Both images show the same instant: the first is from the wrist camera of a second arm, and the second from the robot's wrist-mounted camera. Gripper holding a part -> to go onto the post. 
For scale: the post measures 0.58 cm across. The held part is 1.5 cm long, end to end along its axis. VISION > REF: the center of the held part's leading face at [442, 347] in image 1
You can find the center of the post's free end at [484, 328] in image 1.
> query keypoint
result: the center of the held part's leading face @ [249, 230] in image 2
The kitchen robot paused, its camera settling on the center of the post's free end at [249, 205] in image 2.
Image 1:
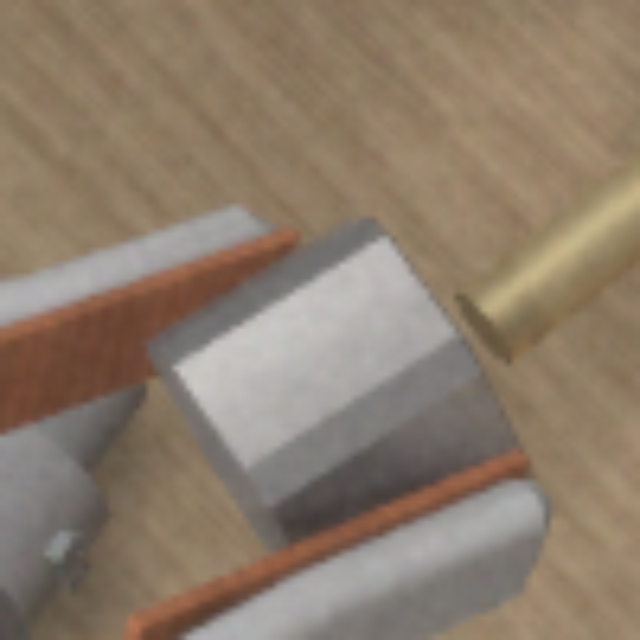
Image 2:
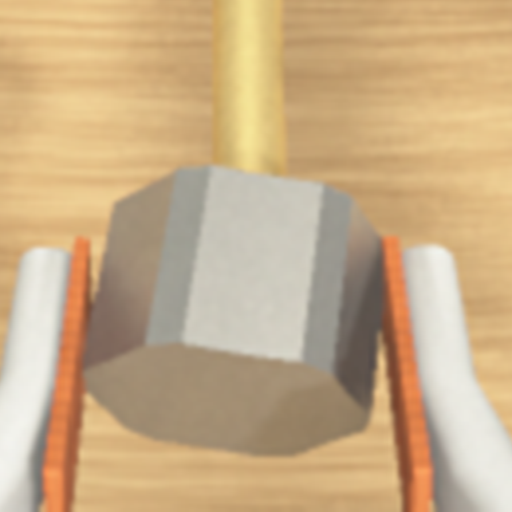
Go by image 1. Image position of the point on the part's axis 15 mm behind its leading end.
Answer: [236, 477]
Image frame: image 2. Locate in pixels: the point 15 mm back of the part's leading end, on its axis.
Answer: [223, 401]
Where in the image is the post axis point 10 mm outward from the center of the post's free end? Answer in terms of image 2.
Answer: [250, 315]
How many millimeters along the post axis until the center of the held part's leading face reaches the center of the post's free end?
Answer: 3.1 mm
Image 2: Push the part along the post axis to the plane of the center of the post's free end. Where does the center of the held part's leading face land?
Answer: [249, 196]
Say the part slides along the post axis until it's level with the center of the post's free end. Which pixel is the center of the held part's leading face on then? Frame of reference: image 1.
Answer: [480, 317]
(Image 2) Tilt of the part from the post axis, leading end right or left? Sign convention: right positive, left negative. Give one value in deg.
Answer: 8
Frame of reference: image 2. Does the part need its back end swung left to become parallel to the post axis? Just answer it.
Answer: no
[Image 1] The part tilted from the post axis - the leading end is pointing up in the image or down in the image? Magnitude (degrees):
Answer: down, 6 degrees
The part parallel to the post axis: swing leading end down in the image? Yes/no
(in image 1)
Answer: no
